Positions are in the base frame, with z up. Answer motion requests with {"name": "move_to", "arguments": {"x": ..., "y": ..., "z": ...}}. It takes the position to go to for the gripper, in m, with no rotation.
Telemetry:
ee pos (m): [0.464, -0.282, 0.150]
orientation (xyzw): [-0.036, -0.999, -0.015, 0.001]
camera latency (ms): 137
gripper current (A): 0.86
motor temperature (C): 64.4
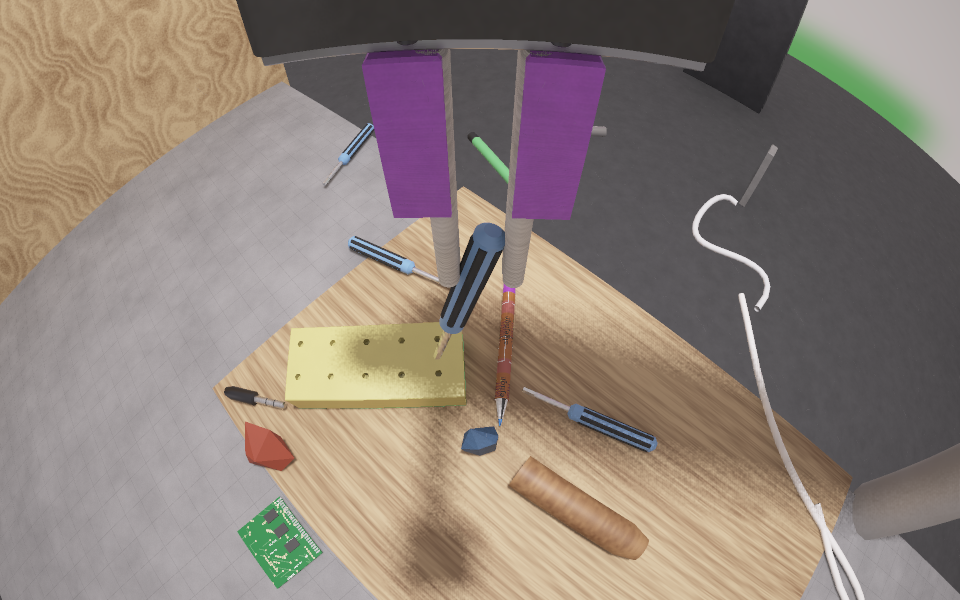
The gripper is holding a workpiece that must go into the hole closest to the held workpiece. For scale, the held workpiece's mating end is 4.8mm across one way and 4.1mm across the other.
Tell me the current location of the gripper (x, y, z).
[0.464, -0.282, 0.150]

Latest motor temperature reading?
64.4 C
